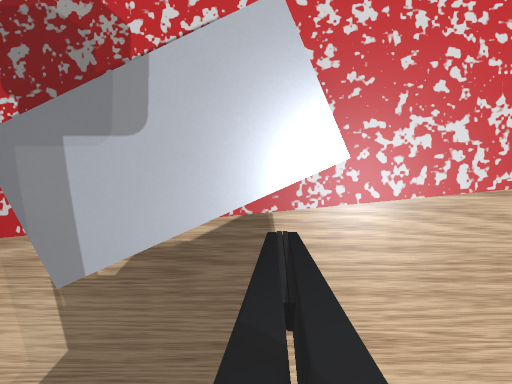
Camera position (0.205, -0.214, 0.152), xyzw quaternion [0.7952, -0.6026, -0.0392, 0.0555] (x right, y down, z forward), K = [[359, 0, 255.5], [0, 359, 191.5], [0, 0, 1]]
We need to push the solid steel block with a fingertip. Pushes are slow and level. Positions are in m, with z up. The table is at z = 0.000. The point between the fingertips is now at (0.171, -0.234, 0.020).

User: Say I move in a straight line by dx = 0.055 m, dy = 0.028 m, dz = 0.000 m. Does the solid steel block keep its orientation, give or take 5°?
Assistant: No

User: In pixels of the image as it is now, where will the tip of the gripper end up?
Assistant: (249, 80)
